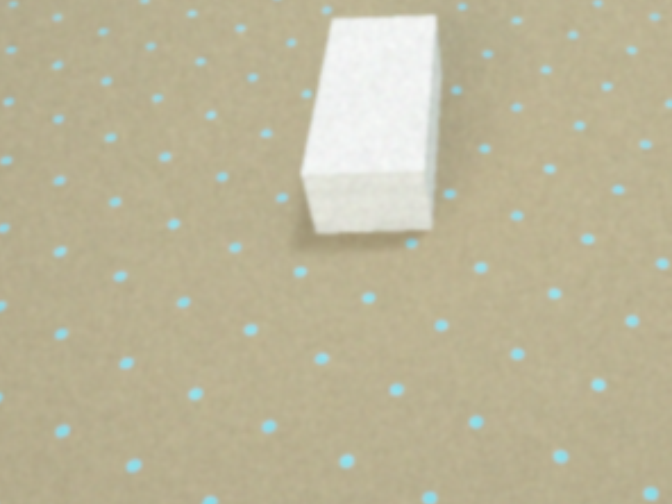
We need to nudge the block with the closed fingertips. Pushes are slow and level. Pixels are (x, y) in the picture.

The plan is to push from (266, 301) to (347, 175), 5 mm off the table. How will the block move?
It slides along with almost no turn.
